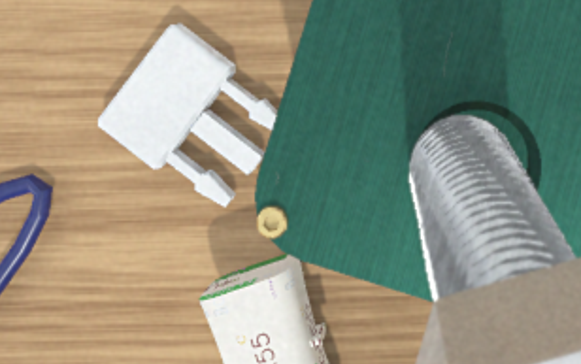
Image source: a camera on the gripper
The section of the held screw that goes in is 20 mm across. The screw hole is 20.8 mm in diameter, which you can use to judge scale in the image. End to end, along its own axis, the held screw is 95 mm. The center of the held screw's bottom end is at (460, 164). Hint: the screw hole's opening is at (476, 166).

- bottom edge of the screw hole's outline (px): (477, 222)
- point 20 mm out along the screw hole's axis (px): (480, 191)
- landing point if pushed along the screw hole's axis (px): (460, 162)

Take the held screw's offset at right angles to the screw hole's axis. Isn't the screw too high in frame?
Yes

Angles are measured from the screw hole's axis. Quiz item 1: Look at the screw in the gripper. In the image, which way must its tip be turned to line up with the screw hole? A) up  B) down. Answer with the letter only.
B

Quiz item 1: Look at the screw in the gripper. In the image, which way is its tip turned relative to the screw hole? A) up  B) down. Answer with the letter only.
A

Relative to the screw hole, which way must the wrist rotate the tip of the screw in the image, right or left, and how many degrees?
Right, 6 degrees

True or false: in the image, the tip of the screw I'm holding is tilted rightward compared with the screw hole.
False
